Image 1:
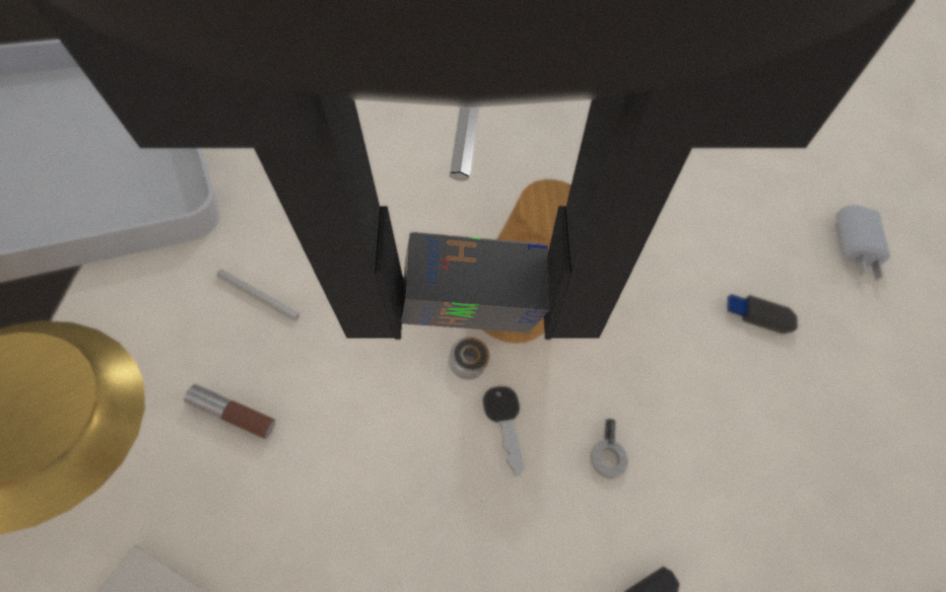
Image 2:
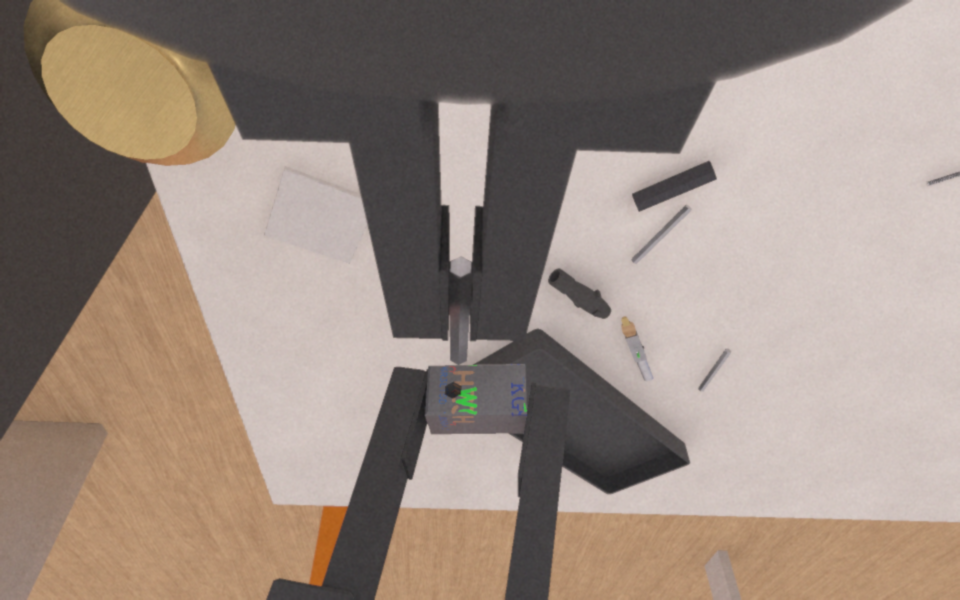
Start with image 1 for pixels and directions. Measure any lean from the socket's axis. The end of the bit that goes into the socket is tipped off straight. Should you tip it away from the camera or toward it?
toward
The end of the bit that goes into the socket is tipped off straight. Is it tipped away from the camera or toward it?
away
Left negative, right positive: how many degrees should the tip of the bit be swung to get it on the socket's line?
6°
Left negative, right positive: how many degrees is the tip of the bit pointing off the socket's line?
-6°
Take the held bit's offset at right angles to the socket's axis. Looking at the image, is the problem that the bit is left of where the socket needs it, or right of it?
It's right of it.
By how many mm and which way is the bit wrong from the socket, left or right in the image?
3 mm right
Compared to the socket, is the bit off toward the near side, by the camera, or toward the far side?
Toward the far side, 1 mm.
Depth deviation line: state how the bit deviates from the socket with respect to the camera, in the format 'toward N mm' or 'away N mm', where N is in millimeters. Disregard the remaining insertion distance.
away 1 mm
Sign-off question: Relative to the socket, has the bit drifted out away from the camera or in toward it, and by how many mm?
Out away from the camera, 1 mm
